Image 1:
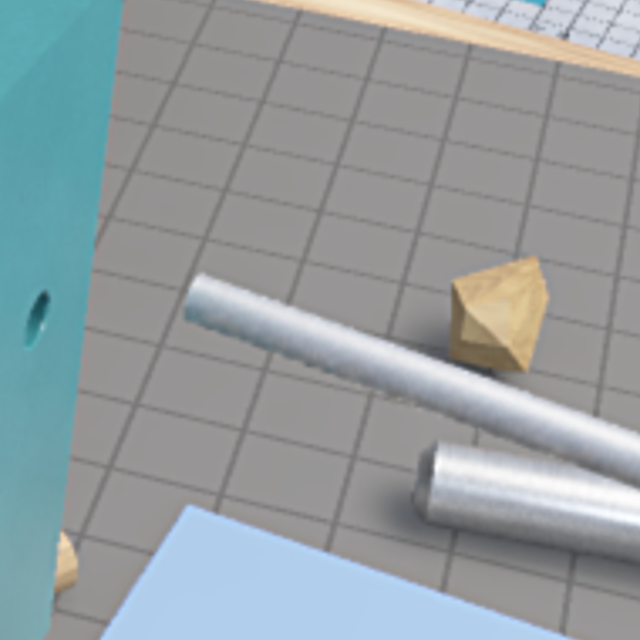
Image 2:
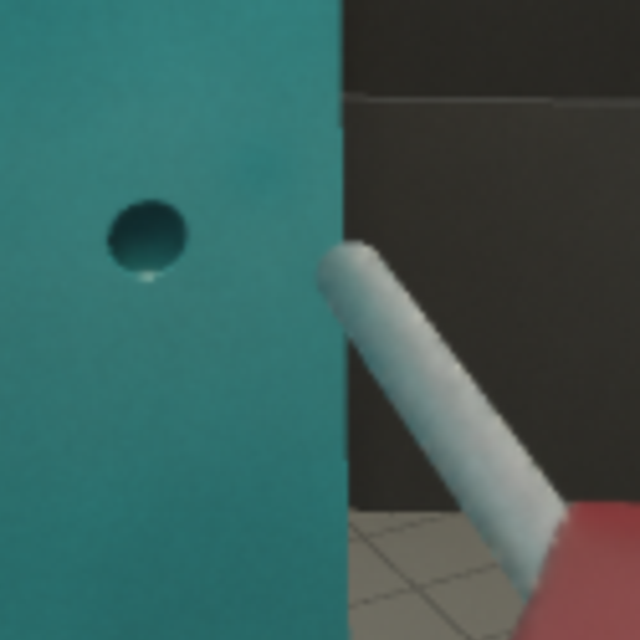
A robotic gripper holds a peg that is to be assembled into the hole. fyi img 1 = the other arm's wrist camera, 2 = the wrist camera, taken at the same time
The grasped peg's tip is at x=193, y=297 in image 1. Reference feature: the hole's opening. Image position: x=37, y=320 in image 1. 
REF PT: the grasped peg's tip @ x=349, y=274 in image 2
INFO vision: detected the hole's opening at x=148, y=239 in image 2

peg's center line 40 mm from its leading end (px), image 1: x=582, y=441
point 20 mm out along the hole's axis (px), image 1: x=229, y=382
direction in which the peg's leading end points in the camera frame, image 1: [-0.88, -0.31, 0.37]
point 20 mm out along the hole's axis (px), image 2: x=215, y=338
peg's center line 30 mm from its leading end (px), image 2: x=481, y=462
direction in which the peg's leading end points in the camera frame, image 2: [-0.40, -0.36, 0.84]
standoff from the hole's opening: 12.0 mm
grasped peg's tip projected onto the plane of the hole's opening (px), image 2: x=302, y=220
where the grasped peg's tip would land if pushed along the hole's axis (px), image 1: x=82, y=262
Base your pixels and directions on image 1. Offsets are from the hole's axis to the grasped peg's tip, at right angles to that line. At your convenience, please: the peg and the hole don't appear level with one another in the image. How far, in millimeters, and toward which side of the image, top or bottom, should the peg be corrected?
Toward the bottom, 6.8 mm
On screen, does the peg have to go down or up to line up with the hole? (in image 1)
Down
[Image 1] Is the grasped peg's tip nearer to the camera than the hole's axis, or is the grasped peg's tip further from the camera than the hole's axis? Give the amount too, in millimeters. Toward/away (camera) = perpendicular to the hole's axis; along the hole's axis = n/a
further, 9.6 mm
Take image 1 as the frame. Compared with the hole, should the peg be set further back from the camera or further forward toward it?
Further forward
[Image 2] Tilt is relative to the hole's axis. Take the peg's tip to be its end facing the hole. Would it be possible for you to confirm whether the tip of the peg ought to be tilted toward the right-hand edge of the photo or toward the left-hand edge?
It ought to be tilted toward the left-hand edge.
